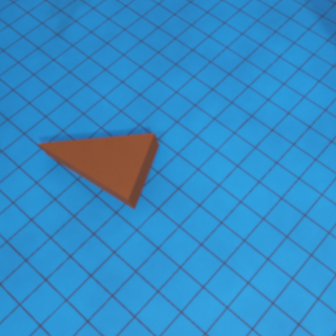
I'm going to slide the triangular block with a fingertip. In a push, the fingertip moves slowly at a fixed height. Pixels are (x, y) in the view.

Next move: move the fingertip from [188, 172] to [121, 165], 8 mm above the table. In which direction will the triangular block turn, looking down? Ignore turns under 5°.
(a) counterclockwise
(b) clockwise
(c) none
c
